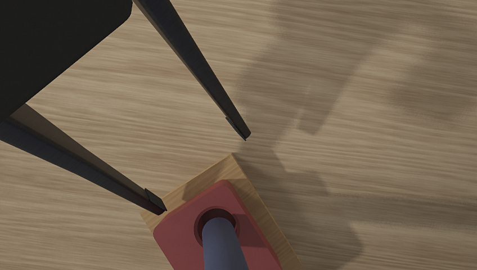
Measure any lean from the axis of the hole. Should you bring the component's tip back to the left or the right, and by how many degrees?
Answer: The right, 7°
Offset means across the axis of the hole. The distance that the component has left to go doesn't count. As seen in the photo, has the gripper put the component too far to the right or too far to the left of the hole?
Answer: It has put it too far to the right.
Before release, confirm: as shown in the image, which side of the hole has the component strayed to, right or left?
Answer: Right
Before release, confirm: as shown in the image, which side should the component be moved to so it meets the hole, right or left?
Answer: Left
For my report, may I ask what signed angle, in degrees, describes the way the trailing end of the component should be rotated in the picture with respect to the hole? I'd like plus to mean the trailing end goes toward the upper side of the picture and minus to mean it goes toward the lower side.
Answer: +4°
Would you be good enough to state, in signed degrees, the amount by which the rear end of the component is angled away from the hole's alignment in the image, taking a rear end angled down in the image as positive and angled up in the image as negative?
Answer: +4°
